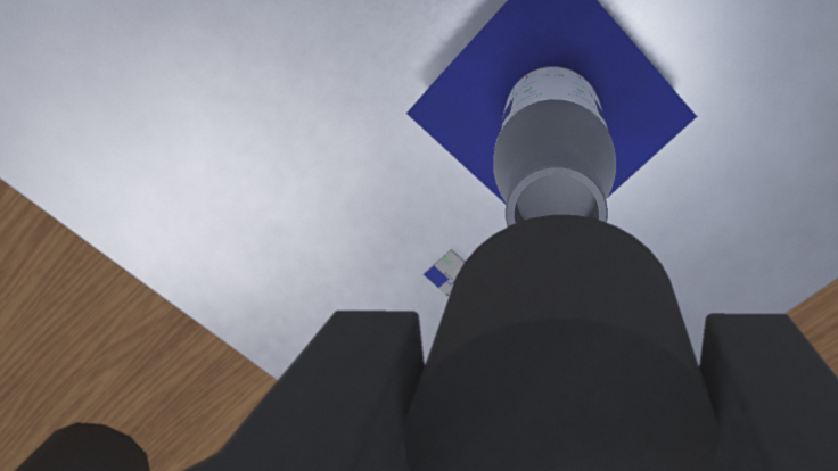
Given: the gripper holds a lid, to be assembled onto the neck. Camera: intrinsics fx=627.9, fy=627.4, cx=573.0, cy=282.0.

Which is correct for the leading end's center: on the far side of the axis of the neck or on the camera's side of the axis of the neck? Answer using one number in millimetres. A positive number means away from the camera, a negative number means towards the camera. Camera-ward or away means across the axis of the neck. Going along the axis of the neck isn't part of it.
-17.5

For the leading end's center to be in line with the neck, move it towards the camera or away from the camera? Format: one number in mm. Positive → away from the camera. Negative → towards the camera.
17.5

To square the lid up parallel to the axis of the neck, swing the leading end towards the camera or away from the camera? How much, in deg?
towards, 0.8°

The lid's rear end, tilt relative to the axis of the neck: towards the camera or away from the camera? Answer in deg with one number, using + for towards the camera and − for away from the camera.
0.8

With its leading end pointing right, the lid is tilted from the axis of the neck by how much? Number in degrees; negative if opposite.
1.5

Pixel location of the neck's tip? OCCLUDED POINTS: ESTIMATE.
(556, 215)

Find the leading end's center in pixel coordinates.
(562, 320)

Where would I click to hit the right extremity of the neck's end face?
(606, 213)

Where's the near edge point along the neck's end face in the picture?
(554, 167)

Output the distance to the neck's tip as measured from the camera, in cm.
17.4 cm

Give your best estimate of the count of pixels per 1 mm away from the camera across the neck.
3.4

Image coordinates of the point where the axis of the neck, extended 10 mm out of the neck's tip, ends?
(557, 229)

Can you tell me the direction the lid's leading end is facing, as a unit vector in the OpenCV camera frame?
[-0.01, -0.46, 0.89]

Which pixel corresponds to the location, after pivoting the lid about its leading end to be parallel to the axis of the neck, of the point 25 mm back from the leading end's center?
(567, 439)

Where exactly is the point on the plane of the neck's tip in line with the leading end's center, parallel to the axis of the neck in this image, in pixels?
(555, 153)
